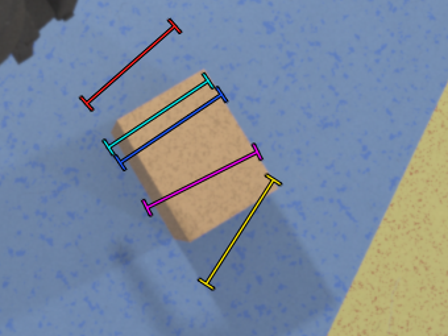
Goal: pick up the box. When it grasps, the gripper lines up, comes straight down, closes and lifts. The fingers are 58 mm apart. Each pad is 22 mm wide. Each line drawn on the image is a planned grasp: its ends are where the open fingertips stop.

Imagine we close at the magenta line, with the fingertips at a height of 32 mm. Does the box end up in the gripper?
Yes
